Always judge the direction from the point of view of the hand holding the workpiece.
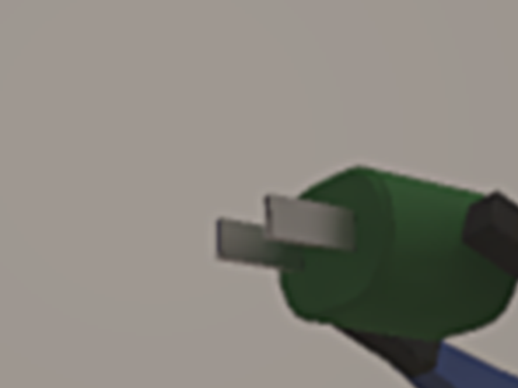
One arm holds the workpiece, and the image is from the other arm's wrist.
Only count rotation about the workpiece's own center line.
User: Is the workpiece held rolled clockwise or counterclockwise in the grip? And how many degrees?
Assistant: 7° counterclockwise

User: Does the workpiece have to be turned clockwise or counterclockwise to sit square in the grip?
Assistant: clockwise
